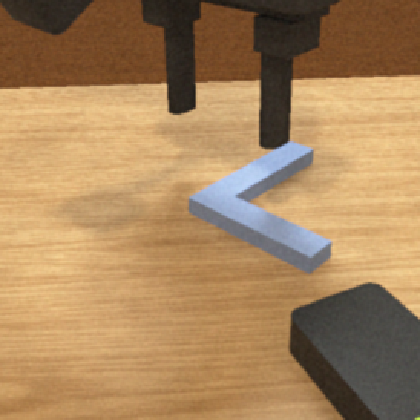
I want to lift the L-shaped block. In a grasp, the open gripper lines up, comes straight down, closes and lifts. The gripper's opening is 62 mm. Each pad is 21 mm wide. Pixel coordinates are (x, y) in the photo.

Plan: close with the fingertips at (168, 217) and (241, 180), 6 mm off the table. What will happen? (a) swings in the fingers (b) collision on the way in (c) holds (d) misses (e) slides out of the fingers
b
